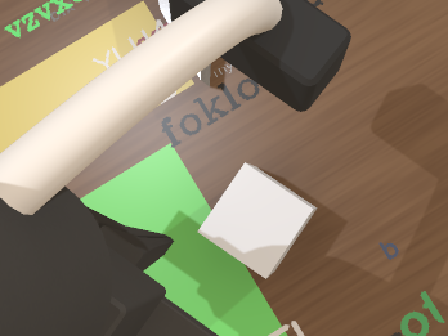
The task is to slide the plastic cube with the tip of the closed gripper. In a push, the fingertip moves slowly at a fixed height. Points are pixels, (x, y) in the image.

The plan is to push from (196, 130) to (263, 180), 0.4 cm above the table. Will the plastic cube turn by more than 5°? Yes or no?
Yes

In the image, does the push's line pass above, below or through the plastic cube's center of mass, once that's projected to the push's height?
Above it

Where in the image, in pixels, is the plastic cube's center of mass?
(260, 219)
